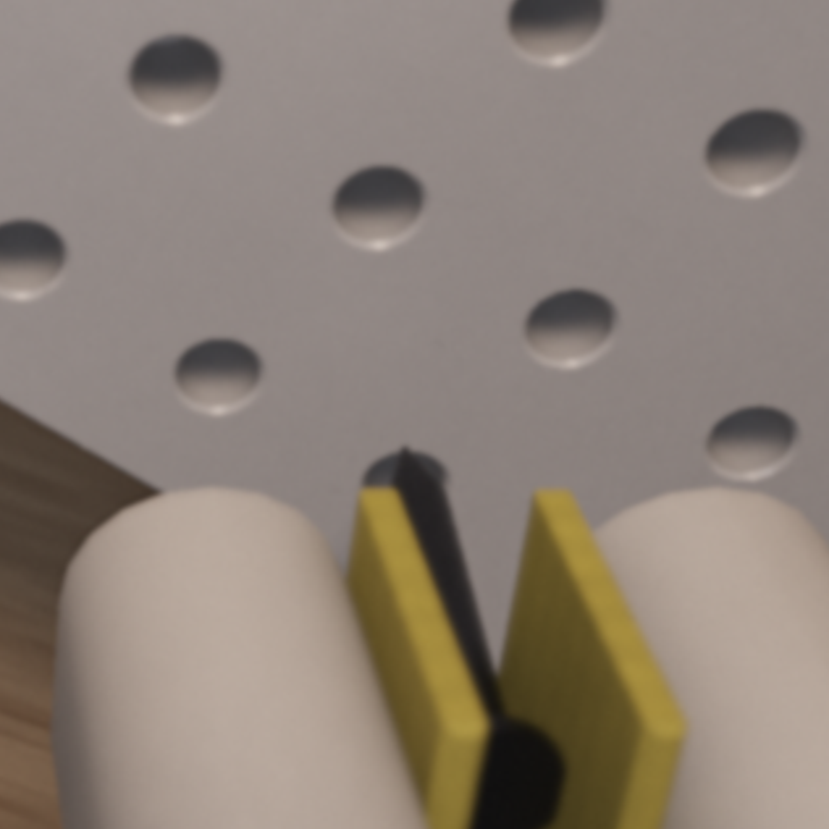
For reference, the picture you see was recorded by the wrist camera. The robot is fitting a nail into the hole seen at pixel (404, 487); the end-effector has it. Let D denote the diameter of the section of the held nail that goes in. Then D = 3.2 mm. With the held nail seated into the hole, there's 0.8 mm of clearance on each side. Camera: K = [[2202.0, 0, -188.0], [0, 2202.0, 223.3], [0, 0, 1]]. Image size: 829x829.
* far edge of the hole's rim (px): (413, 517)
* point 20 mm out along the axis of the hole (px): (470, 729)
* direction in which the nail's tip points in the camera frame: [0.09, -0.49, 0.87]
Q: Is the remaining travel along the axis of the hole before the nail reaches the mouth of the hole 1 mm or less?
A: no
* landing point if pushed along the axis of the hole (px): (386, 382)
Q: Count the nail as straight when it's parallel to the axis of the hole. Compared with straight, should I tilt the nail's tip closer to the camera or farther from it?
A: Closer to the camera.
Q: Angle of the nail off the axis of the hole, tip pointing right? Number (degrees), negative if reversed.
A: 1
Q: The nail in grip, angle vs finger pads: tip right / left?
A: right
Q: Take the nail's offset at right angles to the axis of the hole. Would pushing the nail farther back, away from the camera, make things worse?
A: No
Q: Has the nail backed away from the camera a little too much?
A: No
